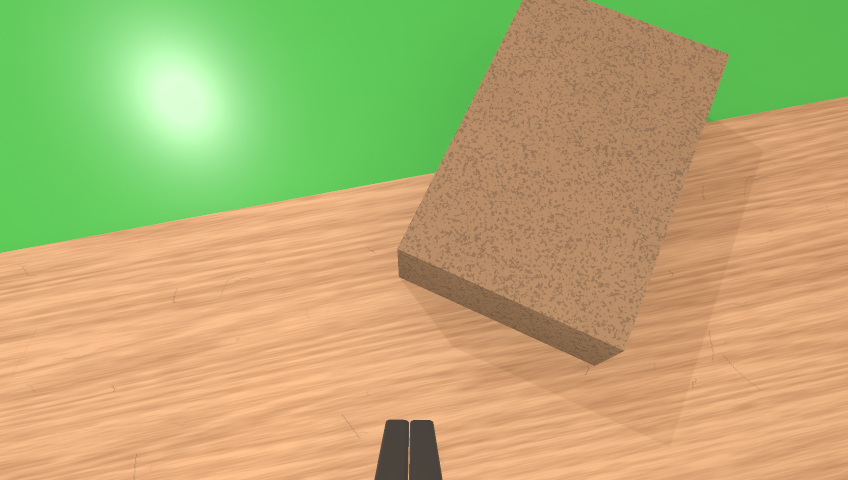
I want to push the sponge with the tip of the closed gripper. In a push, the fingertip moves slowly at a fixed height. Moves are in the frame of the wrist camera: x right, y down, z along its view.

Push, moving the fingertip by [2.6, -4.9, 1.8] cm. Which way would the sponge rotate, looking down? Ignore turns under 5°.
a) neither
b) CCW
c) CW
a

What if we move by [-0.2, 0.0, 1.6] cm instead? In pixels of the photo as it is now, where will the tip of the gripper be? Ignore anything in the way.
[403, 438]

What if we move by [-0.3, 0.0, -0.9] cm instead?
[394, 472]
